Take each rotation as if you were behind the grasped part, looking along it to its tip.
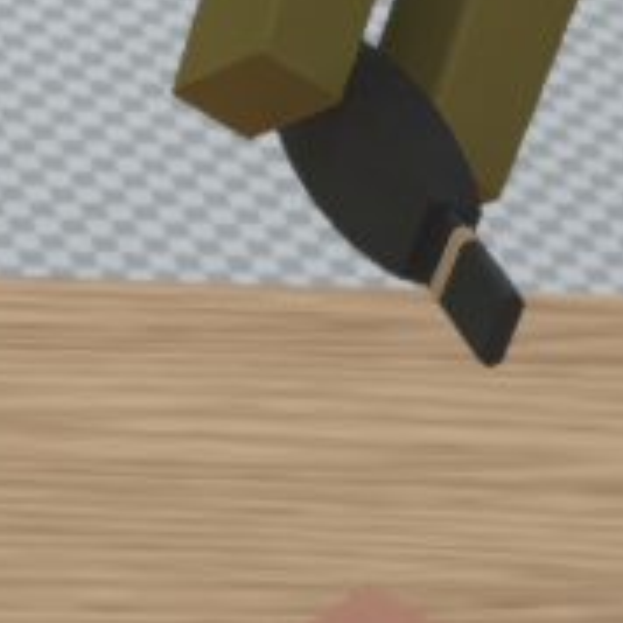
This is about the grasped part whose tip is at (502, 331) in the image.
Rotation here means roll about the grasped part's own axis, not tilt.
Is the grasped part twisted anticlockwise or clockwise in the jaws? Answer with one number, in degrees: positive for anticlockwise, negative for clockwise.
-15

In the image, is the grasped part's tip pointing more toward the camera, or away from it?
Toward

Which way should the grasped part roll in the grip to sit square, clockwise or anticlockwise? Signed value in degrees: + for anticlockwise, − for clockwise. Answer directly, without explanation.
15
